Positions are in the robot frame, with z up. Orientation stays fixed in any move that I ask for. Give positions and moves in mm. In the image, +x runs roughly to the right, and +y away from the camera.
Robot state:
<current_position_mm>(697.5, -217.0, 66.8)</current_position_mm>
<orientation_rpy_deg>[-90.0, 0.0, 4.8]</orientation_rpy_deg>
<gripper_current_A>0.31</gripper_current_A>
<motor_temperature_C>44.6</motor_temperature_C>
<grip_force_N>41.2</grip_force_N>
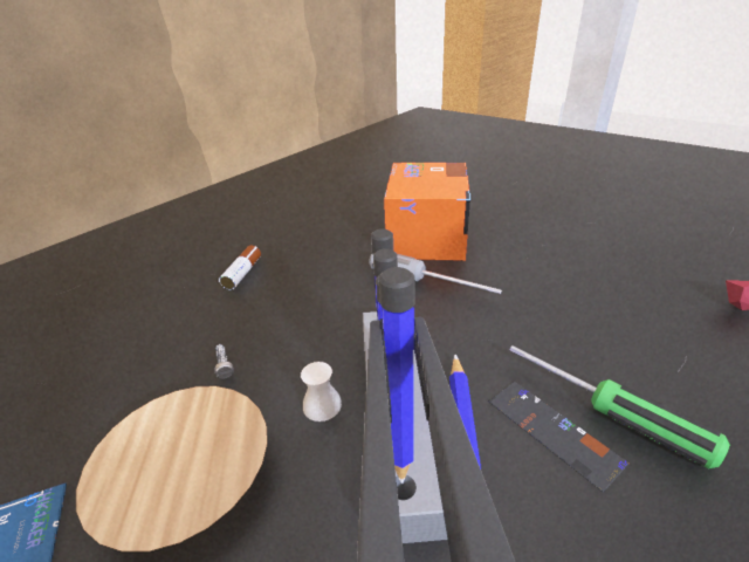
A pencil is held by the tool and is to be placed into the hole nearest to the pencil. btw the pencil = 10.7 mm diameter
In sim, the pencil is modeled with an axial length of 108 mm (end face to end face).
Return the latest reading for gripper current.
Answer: 0.31 A
